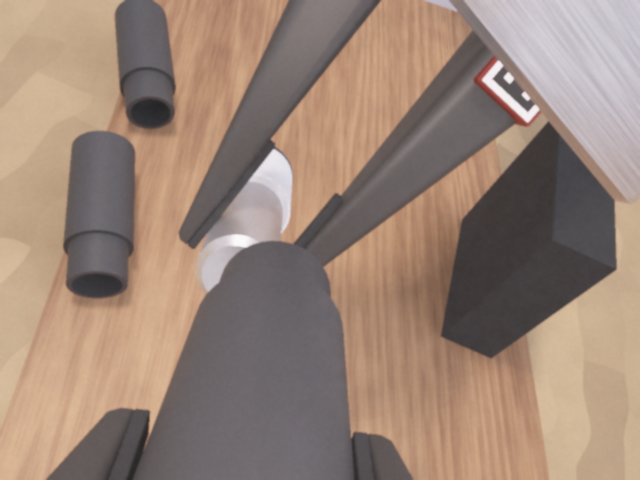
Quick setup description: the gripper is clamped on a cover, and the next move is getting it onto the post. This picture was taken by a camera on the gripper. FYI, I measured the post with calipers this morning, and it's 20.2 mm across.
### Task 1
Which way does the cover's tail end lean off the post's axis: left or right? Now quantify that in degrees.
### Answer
1 degree left
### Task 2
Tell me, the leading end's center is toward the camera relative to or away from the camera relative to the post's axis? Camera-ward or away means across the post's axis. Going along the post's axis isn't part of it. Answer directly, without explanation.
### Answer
toward
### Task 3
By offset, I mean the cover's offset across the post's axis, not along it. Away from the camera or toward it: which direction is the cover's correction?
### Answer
Away from the camera.
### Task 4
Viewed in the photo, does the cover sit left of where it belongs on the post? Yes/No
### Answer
No
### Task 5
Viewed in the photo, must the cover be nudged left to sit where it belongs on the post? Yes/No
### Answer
Yes
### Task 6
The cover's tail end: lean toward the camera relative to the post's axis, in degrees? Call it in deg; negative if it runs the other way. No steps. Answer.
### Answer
0
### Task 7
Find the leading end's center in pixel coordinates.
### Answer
[275, 291]
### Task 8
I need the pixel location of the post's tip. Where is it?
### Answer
[235, 276]
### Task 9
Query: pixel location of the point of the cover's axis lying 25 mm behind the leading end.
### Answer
[266, 354]
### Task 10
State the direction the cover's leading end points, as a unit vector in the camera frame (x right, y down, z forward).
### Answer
[-0.01, -0.39, 0.92]
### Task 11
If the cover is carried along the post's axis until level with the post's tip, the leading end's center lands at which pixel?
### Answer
[277, 267]
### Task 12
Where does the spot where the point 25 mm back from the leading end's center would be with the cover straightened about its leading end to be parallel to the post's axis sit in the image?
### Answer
[269, 355]
